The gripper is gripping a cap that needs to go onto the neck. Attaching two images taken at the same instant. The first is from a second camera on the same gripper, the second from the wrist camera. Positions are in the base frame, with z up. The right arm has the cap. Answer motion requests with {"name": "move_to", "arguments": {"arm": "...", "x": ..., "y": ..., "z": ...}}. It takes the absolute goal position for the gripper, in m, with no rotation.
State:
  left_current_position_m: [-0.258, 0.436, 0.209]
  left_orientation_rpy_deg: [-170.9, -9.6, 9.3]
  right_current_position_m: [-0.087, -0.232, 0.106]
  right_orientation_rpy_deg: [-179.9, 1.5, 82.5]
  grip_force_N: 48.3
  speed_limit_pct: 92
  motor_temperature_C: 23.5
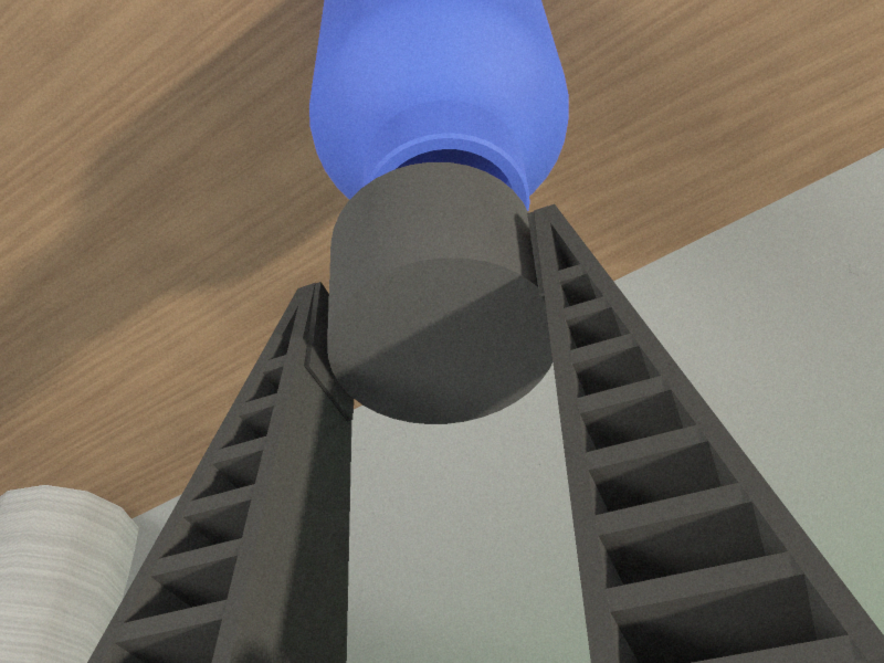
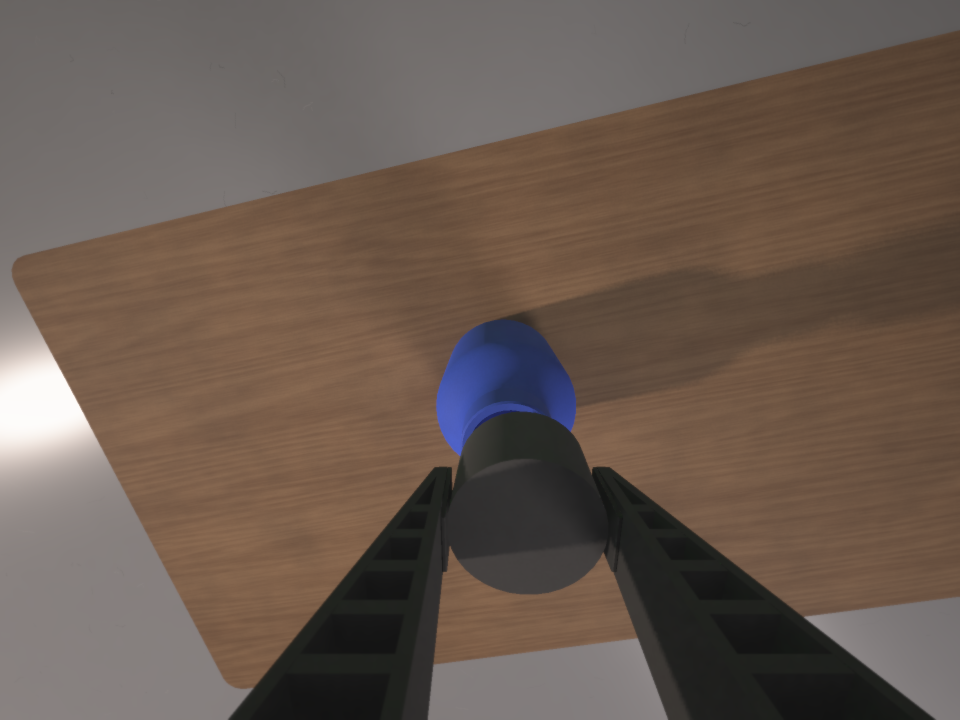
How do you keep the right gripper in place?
{"name": "move_to", "arguments": {"arm": "right", "x": -0.087, "y": -0.232, "z": 0.106}}

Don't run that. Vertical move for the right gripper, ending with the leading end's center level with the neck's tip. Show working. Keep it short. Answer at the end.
Now at [-0.087, -0.232, 0.106]
Move by [0.000, 0.000, -0.012]
x: -0.087 + 0.000 = -0.087
y: -0.232 + 0.000 = -0.232
z: 0.106 - 0.012 = 0.094
Answer: {"name": "move_to", "arguments": {"arm": "right", "x": -0.087, "y": -0.232, "z": 0.094}}

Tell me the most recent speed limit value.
92%
